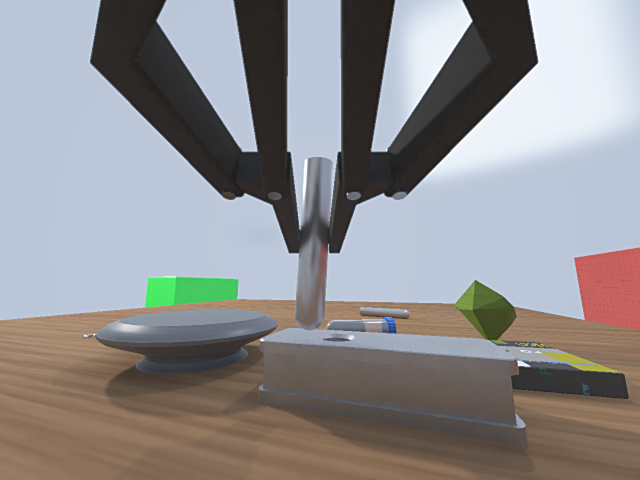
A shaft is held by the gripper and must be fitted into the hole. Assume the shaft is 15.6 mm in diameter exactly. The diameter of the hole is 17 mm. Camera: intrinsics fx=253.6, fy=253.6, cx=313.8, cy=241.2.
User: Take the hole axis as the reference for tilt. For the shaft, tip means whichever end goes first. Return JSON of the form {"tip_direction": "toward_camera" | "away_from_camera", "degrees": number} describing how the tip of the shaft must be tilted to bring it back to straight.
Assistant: {"tip_direction": "toward_camera", "degrees": 4}
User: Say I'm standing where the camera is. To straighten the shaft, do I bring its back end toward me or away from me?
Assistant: Away
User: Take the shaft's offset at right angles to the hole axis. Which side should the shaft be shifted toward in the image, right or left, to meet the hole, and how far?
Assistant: Right, 14.7 mm
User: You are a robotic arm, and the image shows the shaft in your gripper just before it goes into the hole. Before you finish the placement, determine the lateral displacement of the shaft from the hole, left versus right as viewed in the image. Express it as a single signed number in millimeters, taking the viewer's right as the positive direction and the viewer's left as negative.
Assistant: -14.7 mm
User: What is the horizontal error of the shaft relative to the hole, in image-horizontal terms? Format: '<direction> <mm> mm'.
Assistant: left 14.7 mm
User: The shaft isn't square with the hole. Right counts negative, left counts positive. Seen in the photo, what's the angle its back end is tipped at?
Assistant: -4°
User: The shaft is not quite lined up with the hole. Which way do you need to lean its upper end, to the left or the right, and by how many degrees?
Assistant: To the left, 4°
